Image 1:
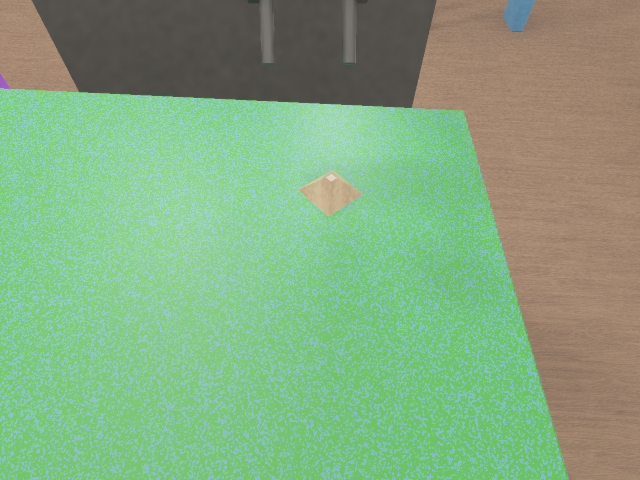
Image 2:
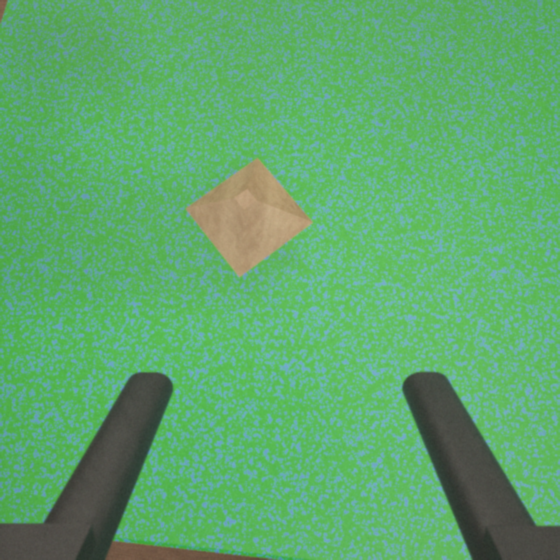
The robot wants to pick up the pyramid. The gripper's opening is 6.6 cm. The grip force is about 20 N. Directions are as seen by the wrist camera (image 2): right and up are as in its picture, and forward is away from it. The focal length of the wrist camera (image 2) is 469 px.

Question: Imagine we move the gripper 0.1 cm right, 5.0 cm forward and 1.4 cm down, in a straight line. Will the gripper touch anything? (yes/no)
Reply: no

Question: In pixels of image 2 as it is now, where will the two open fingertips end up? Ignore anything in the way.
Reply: (204, 390) and (370, 390)
